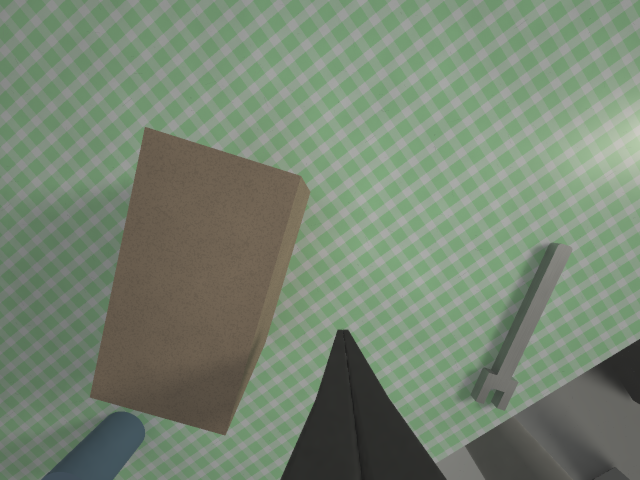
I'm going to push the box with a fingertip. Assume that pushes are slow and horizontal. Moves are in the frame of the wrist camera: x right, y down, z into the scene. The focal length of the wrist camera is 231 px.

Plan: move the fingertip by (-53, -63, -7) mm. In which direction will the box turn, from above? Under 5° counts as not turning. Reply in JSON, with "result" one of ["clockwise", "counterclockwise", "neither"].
{"result": "counterclockwise"}
